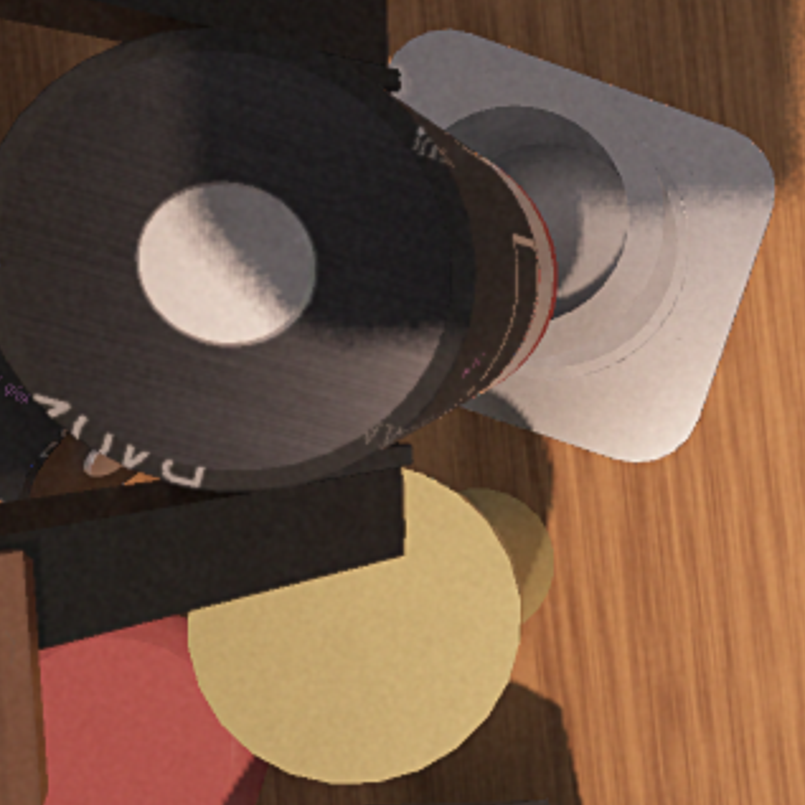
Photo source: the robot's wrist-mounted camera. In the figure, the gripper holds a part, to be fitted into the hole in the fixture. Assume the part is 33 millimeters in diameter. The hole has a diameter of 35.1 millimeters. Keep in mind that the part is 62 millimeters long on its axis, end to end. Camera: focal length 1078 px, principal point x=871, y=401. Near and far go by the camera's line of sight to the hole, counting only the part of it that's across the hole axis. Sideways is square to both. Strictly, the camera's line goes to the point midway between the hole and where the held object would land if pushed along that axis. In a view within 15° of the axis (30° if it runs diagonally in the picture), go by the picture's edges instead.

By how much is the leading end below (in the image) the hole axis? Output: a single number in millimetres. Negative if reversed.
+14

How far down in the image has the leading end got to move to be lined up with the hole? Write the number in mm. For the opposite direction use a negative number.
-14

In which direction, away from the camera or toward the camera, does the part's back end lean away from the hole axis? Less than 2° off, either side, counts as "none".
Toward

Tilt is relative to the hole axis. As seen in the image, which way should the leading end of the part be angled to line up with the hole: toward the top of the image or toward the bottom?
bottom
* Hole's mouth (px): x=516, y=215
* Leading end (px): x=423, y=274
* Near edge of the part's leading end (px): x=540, y=341
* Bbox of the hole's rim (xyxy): [403, 105, 628, 324]
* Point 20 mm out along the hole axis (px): x=483, y=188
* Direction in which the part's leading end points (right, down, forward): [-0.18, -0.10, 0.98]
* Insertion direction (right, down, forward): [-0.09, 0.02, 1.00]
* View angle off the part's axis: 11.9°
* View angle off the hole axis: 16.6°
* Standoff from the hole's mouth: 35 mm
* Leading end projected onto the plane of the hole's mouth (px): x=494, y=303
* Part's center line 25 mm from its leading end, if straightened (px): x=345, y=241
